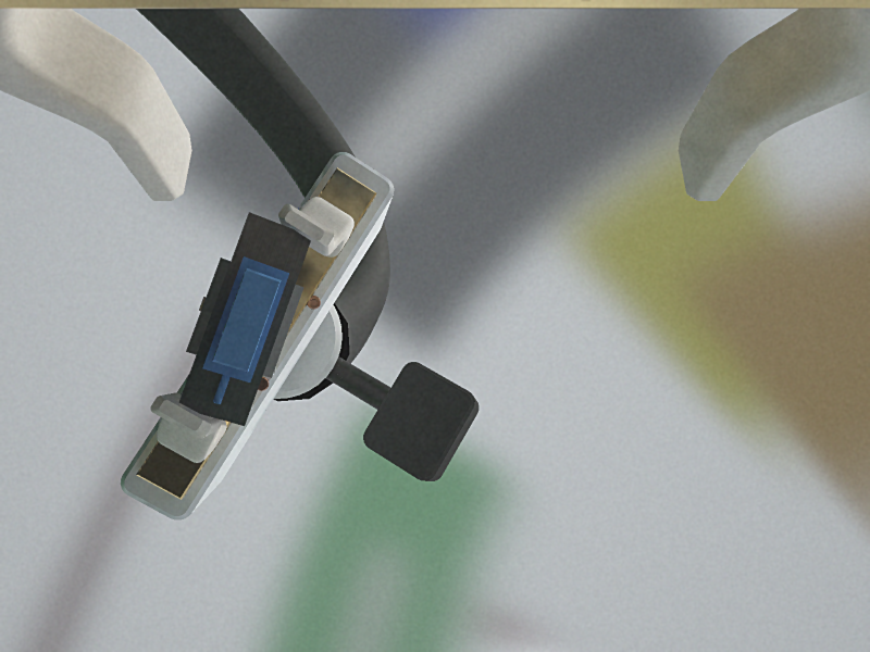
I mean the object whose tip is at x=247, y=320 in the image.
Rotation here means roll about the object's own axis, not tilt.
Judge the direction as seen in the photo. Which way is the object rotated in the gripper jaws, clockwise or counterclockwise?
Counterclockwise
